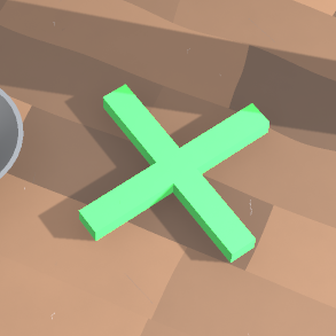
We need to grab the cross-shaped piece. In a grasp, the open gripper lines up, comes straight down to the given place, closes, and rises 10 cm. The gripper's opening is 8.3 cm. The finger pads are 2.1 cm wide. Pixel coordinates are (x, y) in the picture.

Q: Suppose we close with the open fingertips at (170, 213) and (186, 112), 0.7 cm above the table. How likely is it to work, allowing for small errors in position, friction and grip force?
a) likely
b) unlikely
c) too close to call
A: a
